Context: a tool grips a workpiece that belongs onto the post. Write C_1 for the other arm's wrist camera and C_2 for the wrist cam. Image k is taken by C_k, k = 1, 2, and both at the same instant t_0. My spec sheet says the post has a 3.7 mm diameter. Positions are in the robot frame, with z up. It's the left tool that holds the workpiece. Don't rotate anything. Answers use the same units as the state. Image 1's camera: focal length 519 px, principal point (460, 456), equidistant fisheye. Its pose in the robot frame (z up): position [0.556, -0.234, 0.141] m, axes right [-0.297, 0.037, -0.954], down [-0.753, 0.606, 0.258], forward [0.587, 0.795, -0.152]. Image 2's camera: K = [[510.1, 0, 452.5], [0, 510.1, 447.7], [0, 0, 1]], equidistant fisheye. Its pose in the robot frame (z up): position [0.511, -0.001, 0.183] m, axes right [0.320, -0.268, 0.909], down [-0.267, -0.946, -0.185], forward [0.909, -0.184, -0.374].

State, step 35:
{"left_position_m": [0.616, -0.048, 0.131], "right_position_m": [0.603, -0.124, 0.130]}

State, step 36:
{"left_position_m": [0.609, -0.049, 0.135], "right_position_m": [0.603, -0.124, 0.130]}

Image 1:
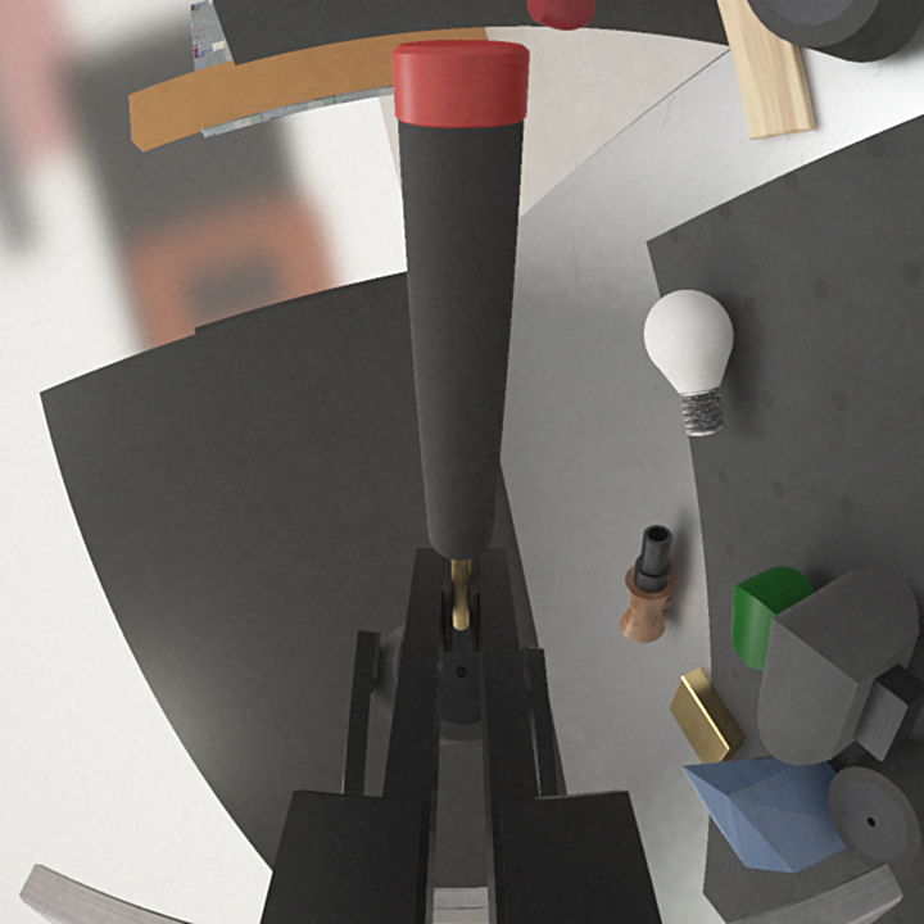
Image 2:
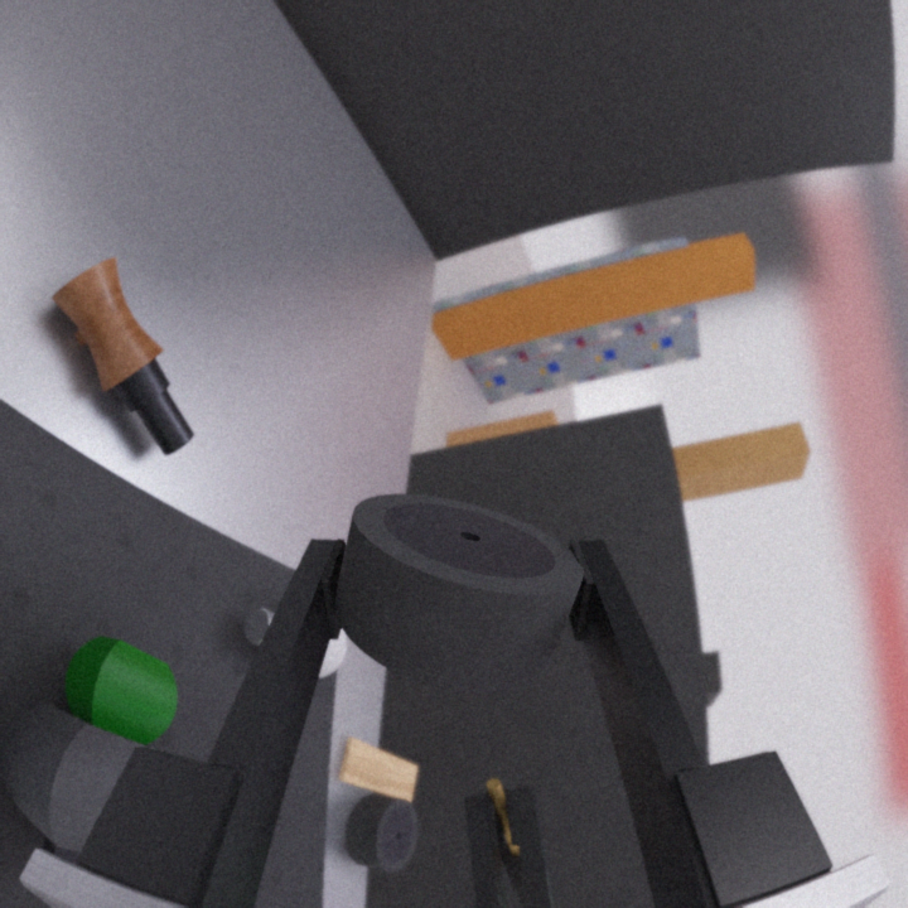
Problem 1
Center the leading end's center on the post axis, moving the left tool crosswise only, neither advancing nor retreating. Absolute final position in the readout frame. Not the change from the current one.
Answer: [0.605, -0.049, 0.136]
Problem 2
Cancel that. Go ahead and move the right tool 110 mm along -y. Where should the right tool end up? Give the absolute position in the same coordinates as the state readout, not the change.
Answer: [0.603, -0.234, 0.130]
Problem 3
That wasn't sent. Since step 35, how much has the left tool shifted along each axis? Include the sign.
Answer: [-0.007, -0.001, 0.004]
